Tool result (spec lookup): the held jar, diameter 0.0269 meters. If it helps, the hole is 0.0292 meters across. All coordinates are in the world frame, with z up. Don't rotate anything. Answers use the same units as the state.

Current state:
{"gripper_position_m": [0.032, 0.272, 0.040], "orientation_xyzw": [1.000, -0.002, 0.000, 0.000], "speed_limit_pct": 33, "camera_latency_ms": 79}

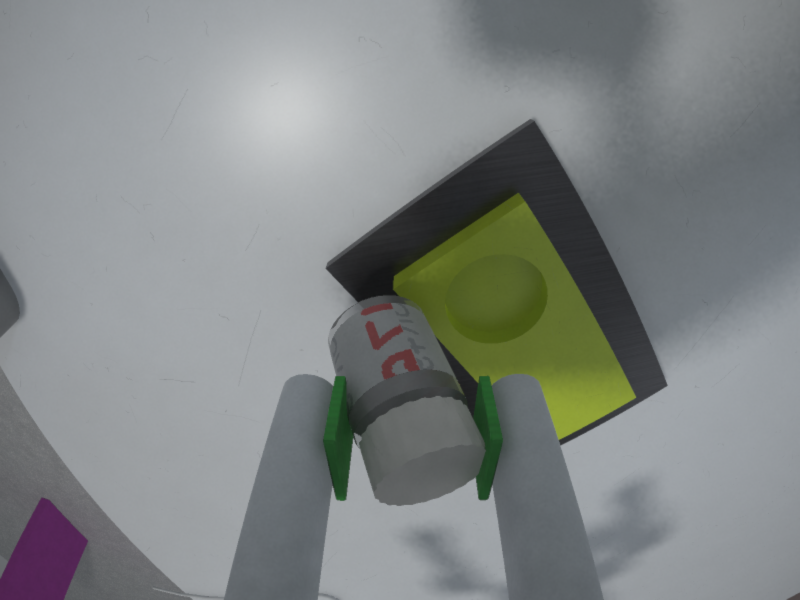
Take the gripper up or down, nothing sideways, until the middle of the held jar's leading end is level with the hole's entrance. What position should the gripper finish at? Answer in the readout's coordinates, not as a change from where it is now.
[0.032, 0.272, 0.035]
